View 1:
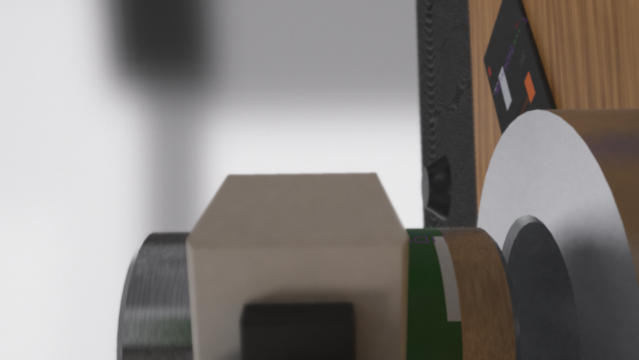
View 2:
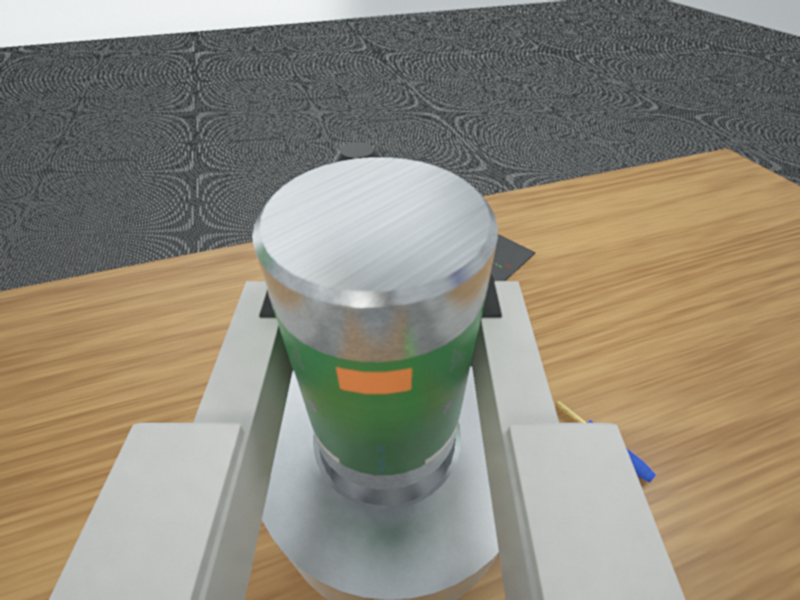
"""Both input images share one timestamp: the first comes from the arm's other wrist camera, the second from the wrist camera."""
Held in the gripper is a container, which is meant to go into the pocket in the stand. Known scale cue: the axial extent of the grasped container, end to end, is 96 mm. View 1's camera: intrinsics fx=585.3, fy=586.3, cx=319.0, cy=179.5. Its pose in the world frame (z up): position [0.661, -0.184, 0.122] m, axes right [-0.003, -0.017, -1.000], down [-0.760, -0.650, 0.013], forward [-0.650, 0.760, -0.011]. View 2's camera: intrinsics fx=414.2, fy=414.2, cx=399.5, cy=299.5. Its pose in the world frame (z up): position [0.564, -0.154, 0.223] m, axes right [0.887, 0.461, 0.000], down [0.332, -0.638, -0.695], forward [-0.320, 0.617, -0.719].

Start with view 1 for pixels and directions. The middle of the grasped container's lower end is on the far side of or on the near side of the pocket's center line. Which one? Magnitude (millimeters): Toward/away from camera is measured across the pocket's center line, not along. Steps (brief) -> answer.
View 1: leading end at (488, 325), pocket at (531, 323)
View 2: leading end at (386, 418), pocket at (387, 430)
Let g be the gap along the axis, d the offset away from view 1's camera, and s the offset downward in view 1
s ≈ 0.6 mm
In view 1 it looks 11.4 mm out along the axis: 0.94 g + 0.34 d = 11.4
In view 2 it looks 4.7 mm out along the axis: 0.45 g + 0.82 d - 0.36 s = 4.7
Solving: g = 12.4 mm, d = -0.8 mm
Answer: 0.8 mm to the near side

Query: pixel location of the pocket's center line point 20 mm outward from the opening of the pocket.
(460, 324)

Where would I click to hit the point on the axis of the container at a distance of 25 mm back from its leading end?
(400, 327)

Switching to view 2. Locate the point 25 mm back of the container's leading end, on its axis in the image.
(384, 383)

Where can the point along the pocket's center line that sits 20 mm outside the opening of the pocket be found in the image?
(386, 406)

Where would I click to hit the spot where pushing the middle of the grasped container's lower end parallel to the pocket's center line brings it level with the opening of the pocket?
(386, 433)

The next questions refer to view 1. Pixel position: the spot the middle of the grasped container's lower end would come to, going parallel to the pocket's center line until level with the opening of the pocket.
(532, 325)
